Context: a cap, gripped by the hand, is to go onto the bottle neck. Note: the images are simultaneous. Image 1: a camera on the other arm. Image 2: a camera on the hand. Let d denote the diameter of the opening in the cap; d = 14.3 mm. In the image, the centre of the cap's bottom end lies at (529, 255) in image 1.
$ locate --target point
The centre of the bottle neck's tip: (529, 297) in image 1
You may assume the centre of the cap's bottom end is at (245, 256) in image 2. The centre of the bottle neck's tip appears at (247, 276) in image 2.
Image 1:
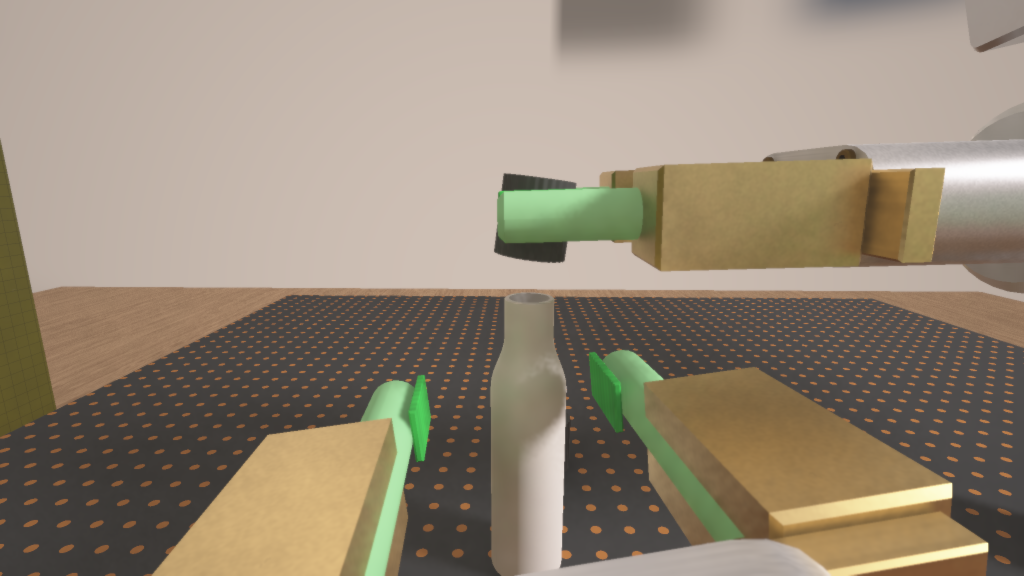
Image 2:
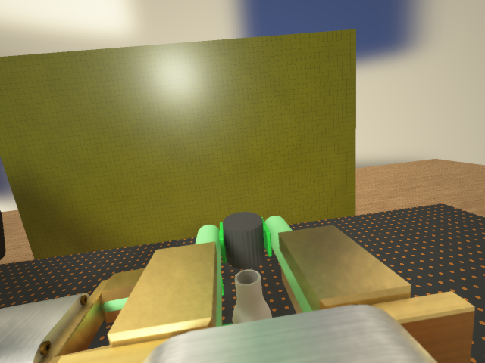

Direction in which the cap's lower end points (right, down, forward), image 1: [-0.13, 0.97, 0.20]

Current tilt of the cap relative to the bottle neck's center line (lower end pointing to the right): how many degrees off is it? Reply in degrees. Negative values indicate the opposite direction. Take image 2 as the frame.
-1
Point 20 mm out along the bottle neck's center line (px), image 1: (530, 224)

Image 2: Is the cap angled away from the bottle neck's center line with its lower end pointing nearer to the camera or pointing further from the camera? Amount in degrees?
Further, 7°

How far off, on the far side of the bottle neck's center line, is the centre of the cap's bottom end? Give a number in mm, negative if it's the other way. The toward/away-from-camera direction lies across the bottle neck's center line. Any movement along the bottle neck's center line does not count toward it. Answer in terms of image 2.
0
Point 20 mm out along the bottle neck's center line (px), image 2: (243, 241)
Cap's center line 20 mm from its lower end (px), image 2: (242, 221)
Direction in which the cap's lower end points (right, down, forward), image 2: [0.08, 0.94, 0.34]
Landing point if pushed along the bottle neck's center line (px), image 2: (247, 276)
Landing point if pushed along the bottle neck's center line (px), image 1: (528, 297)
